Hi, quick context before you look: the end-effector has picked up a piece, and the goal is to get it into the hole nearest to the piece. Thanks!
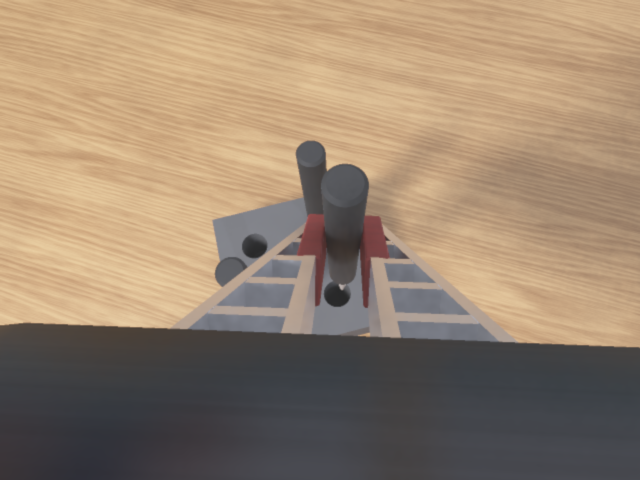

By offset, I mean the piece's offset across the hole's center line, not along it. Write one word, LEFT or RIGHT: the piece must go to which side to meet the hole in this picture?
LEFT

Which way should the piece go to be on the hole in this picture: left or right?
left

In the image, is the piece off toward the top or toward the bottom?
Bottom
